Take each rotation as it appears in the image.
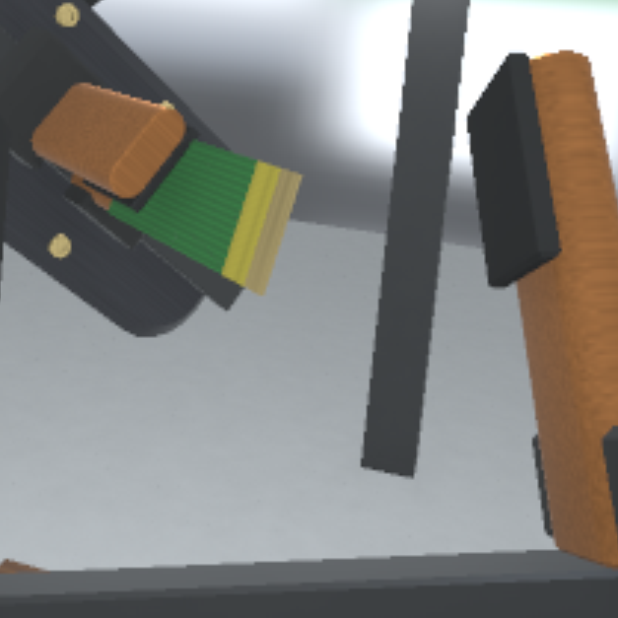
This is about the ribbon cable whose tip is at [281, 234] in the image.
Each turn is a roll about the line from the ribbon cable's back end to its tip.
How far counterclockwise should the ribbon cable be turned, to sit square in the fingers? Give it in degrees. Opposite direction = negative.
-22.8
